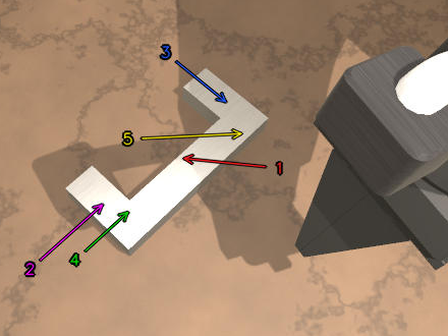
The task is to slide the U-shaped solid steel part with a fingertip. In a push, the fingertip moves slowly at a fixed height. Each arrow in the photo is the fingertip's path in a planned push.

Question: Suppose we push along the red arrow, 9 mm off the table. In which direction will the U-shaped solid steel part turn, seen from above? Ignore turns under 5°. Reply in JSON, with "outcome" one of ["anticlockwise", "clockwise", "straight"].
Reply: {"outcome": "anticlockwise"}
